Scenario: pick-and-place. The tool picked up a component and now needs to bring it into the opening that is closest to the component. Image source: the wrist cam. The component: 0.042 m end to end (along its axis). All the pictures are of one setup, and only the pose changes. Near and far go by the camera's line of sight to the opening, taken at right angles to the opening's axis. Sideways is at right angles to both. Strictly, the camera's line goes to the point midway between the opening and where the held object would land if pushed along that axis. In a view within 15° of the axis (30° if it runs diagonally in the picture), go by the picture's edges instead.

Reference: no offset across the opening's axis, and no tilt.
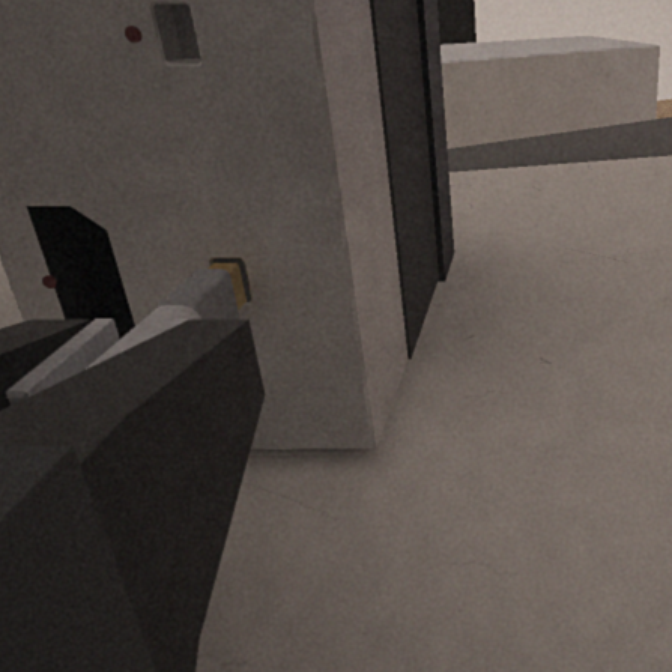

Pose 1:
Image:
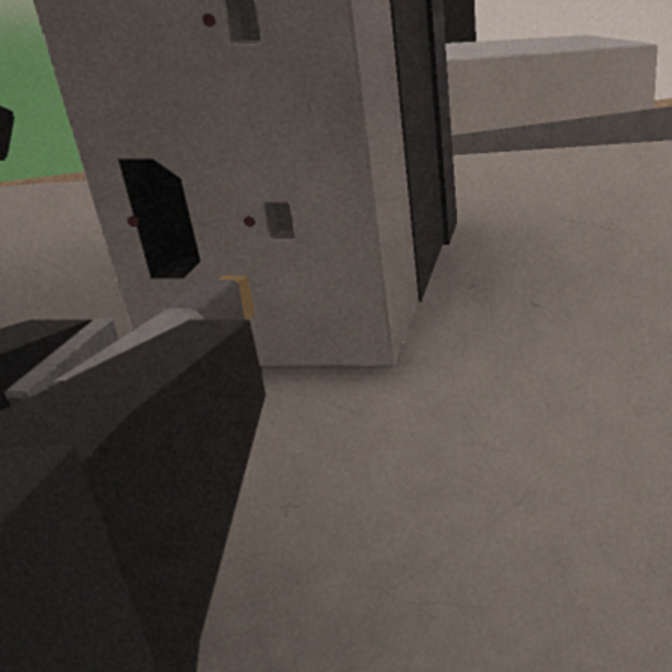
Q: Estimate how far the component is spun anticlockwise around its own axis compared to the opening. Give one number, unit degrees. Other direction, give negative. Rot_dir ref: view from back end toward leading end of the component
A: 0
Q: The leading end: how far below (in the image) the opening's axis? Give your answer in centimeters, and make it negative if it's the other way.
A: 0.1
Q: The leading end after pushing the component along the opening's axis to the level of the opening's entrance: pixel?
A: (299, 228)
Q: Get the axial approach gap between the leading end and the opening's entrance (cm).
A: 3.3 cm
